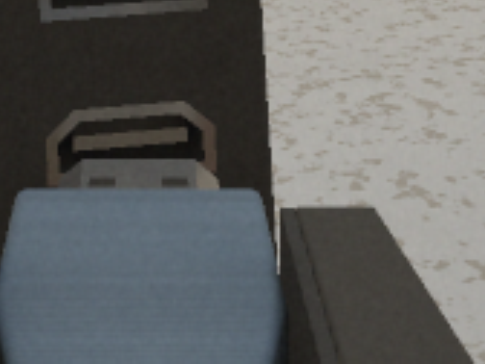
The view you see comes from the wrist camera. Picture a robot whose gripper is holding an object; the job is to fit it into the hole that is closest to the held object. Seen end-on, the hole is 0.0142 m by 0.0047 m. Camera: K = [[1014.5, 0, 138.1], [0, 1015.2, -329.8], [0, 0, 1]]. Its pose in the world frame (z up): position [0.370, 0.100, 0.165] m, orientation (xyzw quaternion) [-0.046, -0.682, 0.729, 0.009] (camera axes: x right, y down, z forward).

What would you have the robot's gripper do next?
Tilt the object's tail end 5° right and 3° toward the camera, pivoting on its tip. Turn it 3° counterclockwise, as seen from its tail end. Then guide it straight in.
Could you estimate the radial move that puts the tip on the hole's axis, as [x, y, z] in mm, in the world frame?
[0.0, 0.0, 0.0]
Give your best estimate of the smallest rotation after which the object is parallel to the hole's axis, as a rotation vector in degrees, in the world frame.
[4, 0, 5]
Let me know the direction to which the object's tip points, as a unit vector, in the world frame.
[-0.08, -0.99, 0.06]
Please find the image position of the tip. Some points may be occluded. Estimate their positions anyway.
(138, 182)
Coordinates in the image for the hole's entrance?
(131, 142)
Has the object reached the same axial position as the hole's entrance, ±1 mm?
No
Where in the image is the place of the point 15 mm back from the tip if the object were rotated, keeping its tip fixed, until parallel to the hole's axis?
(153, 270)
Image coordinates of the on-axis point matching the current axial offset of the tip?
(138, 183)
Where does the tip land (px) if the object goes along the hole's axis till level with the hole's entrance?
(131, 141)
